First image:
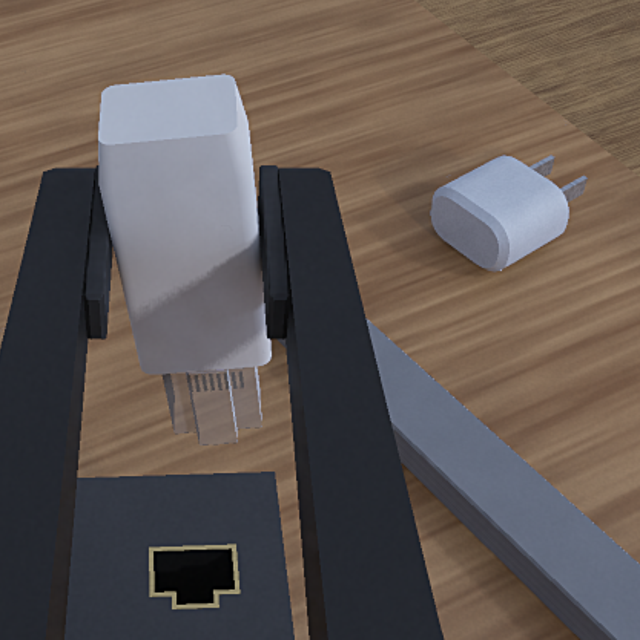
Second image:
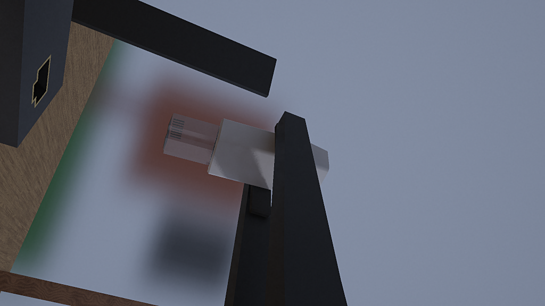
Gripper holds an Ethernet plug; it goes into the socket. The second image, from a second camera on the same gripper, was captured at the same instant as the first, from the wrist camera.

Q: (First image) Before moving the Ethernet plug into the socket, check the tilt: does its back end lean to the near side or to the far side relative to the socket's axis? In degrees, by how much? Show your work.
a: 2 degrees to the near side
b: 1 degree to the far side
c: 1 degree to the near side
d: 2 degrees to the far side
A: If it were straight, the Ethernet plug would be seen about 40° from end-on
It's seen about 38° from end-on
Its back end leans 40 - 38 = 2° to the near side, so its tip points to the far side
Answer: a
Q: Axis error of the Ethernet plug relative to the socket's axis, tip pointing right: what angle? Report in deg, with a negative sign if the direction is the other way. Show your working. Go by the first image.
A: Tip at (217, 411)
50 mm back along its center line: (169, 119)
If it were straight, that would be at (225, 105)
The difference has a component of 55.9 px left
At about 9.46 px/mm, that's 55.9 / 9.46 = 5.9 mm
Its back end leans asin(5.9 / 50) = 7° that way, so its tip points right
Answer: +7
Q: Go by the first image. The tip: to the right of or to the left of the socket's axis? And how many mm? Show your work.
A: Tip at (217, 411), socket at (193, 570)
Gap along the axis ≈ 37.3 mm
Pushed straight in, it lands at (213, 569)
Its miss has a component of 19.9 px right
Scale that way ≈ 6.49 px/mm
Offset = 19.9 / 6.49 = 3.1 mm
Answer: Right, 3.1 mm
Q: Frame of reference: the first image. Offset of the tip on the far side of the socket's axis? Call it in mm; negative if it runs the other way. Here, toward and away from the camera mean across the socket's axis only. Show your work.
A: The first image: tip at (217, 411), socket at (193, 570)
The second image: tip at (167, 133), socket at (42, 81)
Let g be the gap along the axis, d the offset away from the first image's camera, and s the offset to the right in the first image
s ≈ 3.1 mm
In the first image it looks 20.4 mm out along the axis: 0.54 g + 0.84 d - 0.01 s = 20.4
In the second image it looks 36.6 mm out along the axis: 0.97 g + 0.2 d + 0.15 s = 36.6
Solving: g = 37.2 mm, d = 0.4 mm
Answer: +0.4
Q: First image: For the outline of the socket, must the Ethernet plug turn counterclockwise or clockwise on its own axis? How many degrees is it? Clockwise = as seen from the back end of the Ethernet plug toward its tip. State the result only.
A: Counterclockwise, 2 degrees
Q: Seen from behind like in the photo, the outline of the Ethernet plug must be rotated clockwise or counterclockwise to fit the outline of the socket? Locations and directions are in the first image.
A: counterclockwise
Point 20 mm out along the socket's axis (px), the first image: (194, 491)
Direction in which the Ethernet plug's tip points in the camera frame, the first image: [0.12, 0.73, 0.67]
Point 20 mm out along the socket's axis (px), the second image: (113, 106)
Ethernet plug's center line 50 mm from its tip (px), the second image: (316, 173)
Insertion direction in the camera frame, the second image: [-0.91, -0.32, -0.27]
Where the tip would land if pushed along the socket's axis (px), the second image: (41, 89)
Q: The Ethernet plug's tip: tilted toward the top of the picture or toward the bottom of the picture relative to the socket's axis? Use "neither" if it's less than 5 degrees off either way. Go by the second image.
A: neither
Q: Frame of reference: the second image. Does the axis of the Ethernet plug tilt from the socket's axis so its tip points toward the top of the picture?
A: No
